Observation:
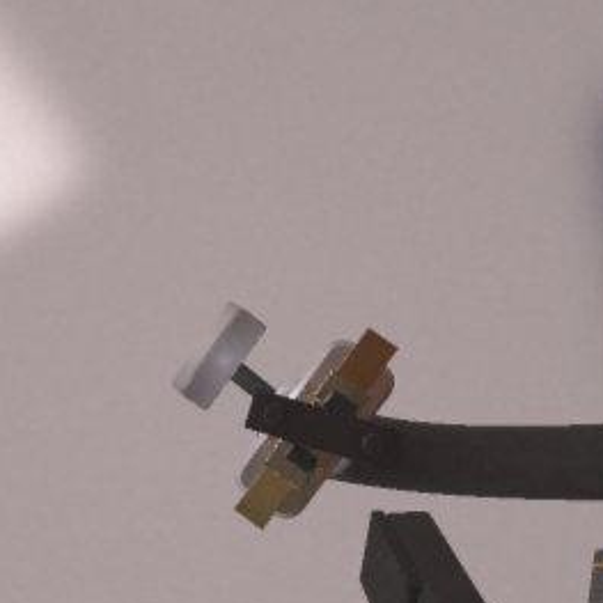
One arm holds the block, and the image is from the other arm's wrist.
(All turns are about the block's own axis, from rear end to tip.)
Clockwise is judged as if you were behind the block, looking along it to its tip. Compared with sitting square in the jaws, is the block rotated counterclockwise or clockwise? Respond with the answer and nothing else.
clockwise

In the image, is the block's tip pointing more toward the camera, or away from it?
toward

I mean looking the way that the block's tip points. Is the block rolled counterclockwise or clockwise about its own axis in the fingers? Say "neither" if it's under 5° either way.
clockwise
